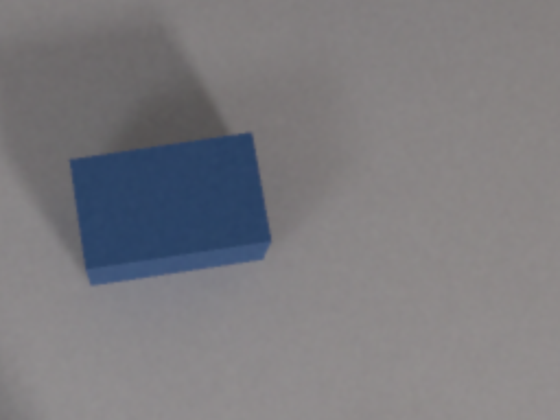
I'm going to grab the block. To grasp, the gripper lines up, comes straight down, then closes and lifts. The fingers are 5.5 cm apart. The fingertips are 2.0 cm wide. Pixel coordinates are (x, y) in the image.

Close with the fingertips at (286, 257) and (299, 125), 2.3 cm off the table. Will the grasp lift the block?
No.
